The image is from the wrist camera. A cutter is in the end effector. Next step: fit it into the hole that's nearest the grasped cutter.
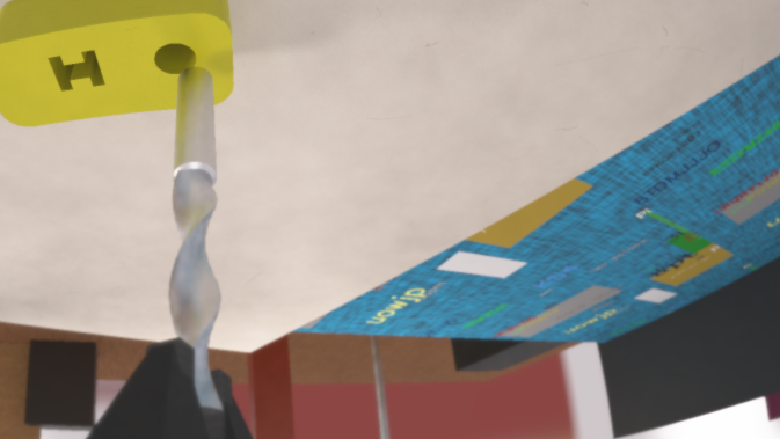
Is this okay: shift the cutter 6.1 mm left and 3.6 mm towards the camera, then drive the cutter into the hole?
Not yet. Tilt the cutter's back end 9° away from the camera, pivoting on its leading end. Then make that move, and slide it straight in.
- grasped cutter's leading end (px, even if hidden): (195, 79)
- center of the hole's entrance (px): (175, 59)
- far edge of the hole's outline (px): (175, 74)
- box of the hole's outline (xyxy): [154, 43, 196, 74]
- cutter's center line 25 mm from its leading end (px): (195, 129)
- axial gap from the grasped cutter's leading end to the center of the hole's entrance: 5.4 mm
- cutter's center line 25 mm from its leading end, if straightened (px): (195, 139)
